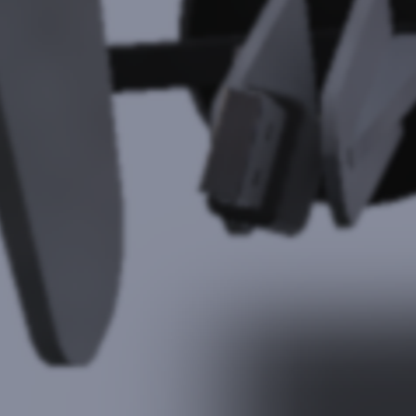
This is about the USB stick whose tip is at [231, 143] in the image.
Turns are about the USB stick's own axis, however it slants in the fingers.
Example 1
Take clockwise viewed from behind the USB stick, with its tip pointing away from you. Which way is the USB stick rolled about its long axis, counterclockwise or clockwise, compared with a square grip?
Counterclockwise

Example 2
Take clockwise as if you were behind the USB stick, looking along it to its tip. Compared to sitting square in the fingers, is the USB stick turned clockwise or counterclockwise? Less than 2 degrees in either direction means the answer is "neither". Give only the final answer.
Counterclockwise

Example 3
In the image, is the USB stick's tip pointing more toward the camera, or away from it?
Toward

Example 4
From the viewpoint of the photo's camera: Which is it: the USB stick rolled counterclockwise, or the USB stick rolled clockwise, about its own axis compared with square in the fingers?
Clockwise
